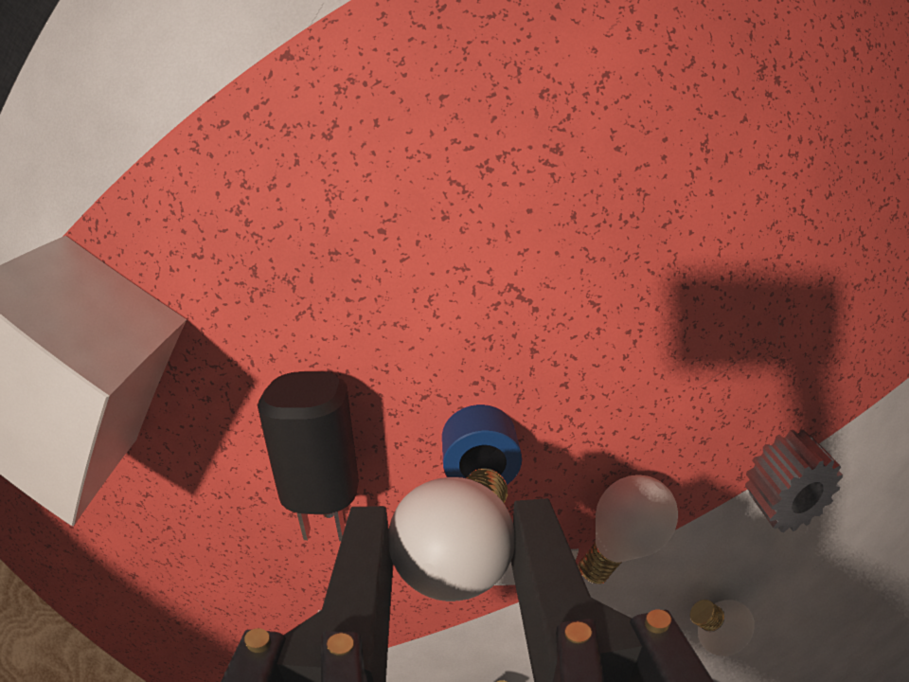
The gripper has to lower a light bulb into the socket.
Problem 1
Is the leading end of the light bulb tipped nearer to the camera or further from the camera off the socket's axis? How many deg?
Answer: further, 19 degrees
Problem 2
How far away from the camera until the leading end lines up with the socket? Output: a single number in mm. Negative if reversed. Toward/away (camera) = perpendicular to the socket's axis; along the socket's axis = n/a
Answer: -0.1
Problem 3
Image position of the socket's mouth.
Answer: (482, 464)
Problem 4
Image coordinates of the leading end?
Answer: (486, 488)
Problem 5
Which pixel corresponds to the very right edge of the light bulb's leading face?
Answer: (507, 487)
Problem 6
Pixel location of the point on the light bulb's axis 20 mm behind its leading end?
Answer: (466, 517)
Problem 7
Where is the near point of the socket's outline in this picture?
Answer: (480, 445)
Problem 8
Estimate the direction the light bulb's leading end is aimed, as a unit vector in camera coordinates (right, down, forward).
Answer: [0.32, -0.14, 0.94]
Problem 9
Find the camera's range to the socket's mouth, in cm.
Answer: 16.8 cm
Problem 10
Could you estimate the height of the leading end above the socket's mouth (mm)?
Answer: 12.0 mm
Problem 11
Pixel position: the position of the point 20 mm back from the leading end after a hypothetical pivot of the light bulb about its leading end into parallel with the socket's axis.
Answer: (493, 535)
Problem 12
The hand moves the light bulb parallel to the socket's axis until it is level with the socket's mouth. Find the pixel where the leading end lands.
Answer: (482, 464)
